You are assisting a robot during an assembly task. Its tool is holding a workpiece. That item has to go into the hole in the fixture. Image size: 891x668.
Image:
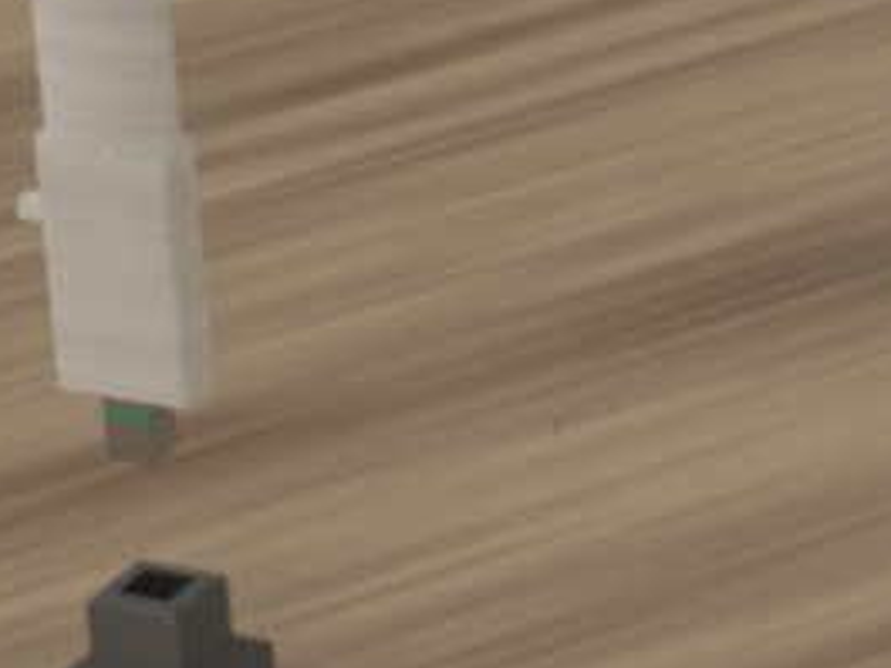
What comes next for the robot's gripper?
It's lined up and straight, so push it straight in.
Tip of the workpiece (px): x=143, y=452
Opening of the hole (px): x=156, y=585
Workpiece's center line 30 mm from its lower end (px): x=104, y=43
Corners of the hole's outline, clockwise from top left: x=116, y=592, x=145, y=568, x=196, y=577, x=167, y=602
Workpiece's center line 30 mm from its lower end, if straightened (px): x=106, y=43
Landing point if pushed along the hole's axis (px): x=155, y=585
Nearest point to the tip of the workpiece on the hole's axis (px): x=144, y=452
